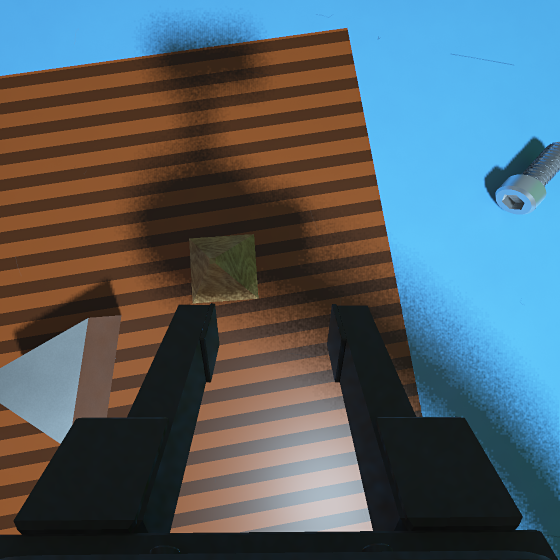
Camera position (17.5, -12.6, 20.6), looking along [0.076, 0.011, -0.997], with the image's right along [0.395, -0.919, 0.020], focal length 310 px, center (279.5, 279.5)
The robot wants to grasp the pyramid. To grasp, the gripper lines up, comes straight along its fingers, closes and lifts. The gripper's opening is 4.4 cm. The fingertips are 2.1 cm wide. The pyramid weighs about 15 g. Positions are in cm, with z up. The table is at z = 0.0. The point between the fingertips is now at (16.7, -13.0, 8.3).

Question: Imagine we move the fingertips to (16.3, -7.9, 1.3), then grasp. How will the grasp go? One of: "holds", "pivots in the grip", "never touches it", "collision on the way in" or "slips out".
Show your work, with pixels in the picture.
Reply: Open fingertips: (161, 289) and (232, 290)
Their height above the table: 1.3 cm
Way in: a finger hits the pyramid at (231, 280).
Answer: collision on the way in
